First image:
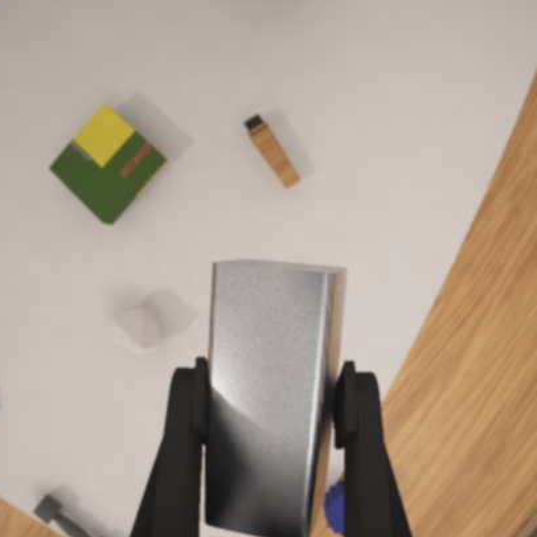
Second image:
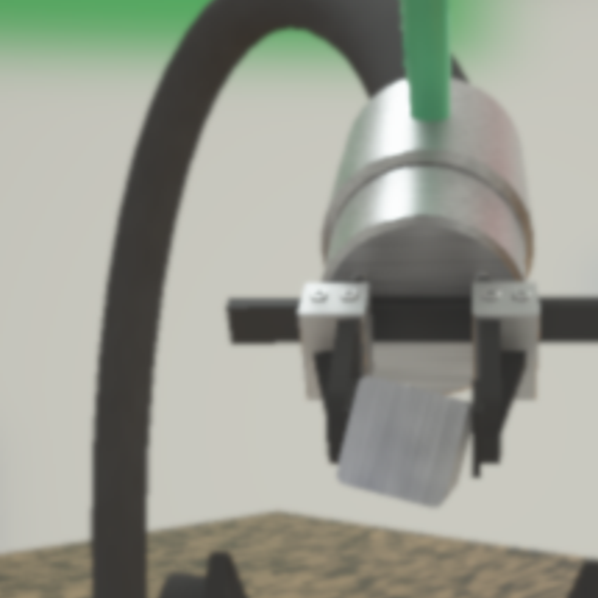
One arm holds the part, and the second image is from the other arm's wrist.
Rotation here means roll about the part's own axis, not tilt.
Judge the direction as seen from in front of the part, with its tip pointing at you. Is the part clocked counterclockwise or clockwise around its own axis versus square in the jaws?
clockwise
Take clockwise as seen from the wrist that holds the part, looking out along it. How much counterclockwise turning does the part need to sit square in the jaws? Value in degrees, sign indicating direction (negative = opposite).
-14
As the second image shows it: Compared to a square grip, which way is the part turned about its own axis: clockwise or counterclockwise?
clockwise
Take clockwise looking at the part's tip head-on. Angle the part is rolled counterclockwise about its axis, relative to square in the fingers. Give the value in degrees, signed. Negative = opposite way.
-14
